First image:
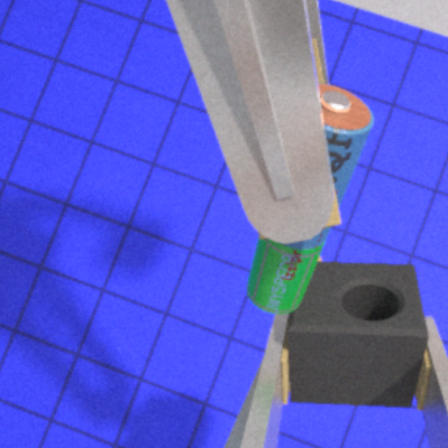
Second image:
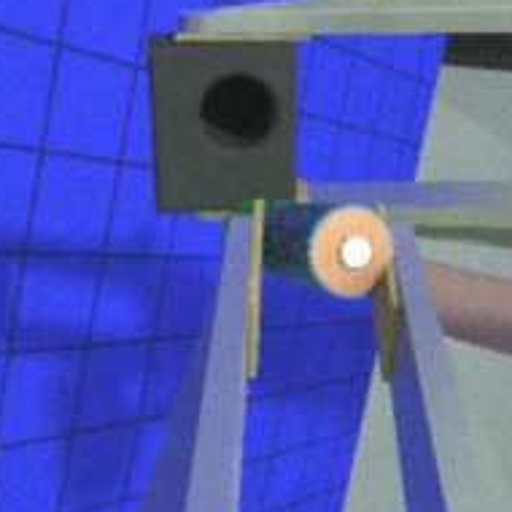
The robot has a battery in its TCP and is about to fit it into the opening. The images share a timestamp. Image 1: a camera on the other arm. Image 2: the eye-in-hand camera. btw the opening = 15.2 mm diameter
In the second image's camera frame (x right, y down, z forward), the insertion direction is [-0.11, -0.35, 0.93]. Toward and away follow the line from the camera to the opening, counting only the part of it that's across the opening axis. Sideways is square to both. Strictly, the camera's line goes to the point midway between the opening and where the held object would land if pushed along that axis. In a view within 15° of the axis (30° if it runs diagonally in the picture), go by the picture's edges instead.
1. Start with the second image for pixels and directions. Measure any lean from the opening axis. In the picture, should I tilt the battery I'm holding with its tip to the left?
No
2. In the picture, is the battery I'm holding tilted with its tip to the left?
Yes
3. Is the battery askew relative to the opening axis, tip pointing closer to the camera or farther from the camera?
Farther
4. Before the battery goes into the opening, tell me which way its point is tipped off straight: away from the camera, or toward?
Away
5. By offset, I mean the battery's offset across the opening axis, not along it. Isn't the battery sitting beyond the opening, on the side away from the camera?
Yes
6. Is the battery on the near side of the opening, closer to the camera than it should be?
No
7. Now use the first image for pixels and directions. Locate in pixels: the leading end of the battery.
[274, 292]
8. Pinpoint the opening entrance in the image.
[370, 298]
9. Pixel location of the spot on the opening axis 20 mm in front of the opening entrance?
[378, 230]
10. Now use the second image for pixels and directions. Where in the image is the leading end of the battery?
[254, 233]
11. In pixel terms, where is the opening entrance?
[237, 114]
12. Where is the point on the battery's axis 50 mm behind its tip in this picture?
[352, 251]
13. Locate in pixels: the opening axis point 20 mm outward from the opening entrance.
[249, 136]
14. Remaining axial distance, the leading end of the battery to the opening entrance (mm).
3.1 mm
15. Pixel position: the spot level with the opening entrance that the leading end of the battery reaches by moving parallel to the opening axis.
[252, 228]
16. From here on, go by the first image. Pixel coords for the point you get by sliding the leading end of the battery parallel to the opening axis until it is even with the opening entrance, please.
[274, 302]
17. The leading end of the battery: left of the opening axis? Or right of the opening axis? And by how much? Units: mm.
Left, 24.7 mm
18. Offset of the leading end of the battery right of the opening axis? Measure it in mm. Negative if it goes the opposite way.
-24.7
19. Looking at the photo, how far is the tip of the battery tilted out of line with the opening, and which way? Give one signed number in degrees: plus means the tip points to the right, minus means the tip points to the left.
-16°
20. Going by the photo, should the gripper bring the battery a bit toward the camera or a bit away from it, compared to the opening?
A bit away from the camera, 2.4 mm.
